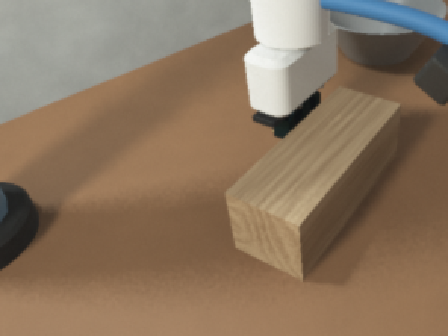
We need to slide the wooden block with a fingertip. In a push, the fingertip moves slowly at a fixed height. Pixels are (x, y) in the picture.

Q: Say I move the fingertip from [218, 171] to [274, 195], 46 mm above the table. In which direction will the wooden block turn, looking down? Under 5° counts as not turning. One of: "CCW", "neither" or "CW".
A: CCW
